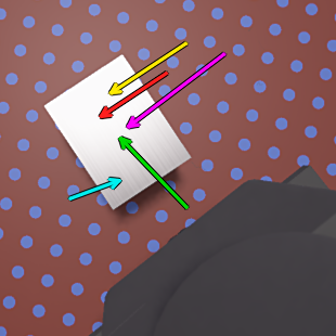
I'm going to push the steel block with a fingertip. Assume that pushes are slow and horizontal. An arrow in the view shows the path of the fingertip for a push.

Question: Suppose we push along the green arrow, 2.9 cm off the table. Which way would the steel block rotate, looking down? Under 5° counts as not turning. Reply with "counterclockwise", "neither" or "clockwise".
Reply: neither
